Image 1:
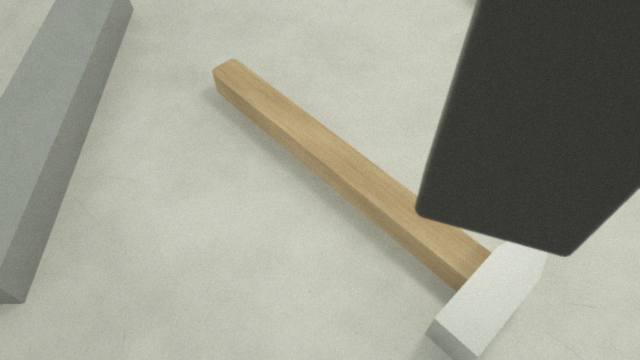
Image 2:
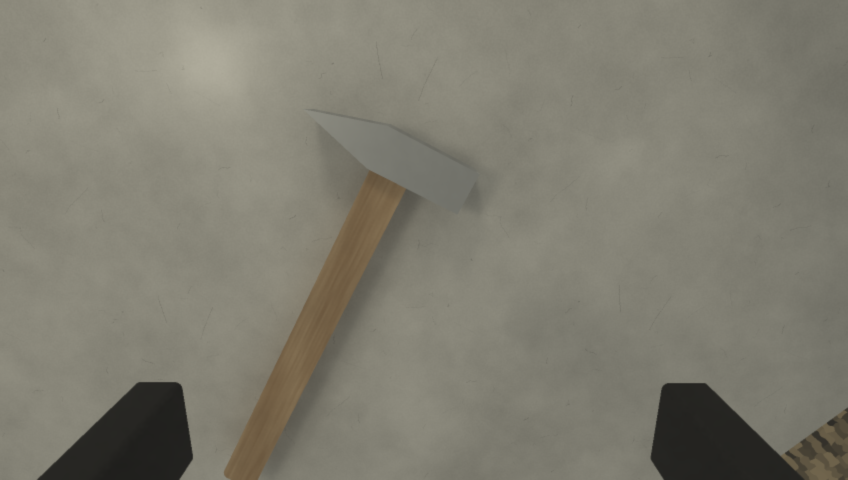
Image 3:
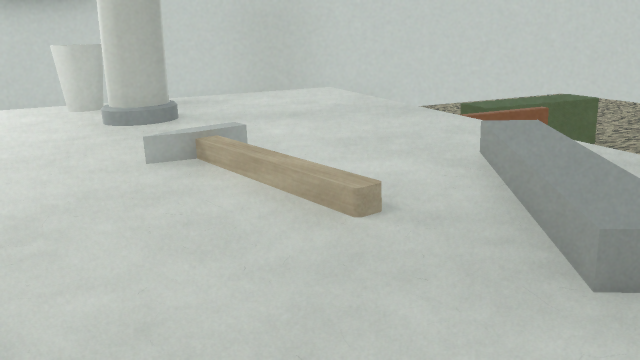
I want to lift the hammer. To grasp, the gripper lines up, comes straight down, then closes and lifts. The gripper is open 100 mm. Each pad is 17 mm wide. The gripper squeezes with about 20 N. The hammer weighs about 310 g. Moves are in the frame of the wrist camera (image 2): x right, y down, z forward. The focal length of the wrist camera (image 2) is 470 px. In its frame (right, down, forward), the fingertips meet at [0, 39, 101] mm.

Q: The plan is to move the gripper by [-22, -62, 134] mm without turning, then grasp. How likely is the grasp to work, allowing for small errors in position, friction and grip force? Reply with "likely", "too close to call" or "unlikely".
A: too close to call

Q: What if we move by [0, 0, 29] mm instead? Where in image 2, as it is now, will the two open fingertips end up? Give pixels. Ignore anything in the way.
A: [241, 381] and [603, 381]

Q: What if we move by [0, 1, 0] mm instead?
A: [189, 425] and [654, 425]

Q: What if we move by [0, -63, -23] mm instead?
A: [121, 93] and [721, 95]

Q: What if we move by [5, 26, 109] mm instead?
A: [322, 385] and [545, 386]

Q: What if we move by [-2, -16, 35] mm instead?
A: [241, 320] and [587, 321]

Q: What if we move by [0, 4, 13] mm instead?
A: [216, 414] and [627, 415]

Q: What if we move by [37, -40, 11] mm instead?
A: [368, 236] and [787, 237]

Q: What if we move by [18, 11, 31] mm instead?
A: [306, 417] and [663, 417]
